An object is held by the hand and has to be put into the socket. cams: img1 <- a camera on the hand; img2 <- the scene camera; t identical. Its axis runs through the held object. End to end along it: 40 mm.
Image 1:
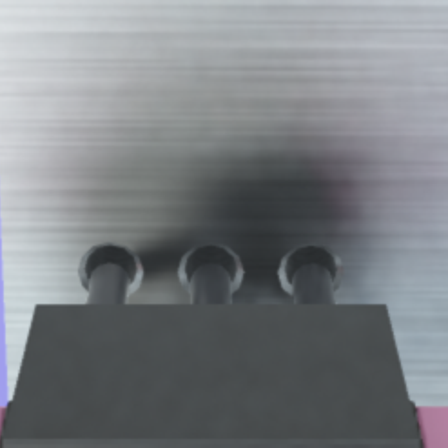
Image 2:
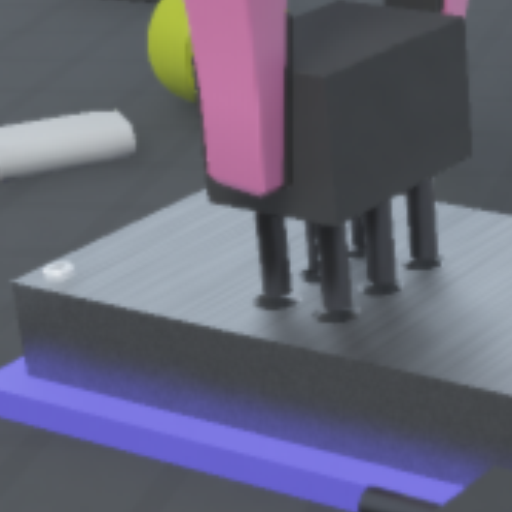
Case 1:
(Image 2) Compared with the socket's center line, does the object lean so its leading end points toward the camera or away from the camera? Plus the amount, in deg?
0 degrees
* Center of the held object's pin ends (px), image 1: [210, 326]
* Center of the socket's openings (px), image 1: [210, 317]
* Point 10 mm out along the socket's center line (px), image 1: [210, 364]
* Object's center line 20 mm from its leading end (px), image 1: [210, 429]
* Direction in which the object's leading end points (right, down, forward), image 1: [0.00, -0.25, 0.97]
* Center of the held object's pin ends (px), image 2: [352, 272]
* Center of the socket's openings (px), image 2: [351, 280]
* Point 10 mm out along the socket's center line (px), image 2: [345, 223]
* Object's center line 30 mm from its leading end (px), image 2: [336, 95]
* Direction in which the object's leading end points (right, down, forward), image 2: [0.02, 0.91, 0.42]
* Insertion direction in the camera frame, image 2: [0.02, 0.90, 0.43]
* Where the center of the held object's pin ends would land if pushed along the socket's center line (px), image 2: [353, 281]
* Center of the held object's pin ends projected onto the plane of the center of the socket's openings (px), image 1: [211, 320]
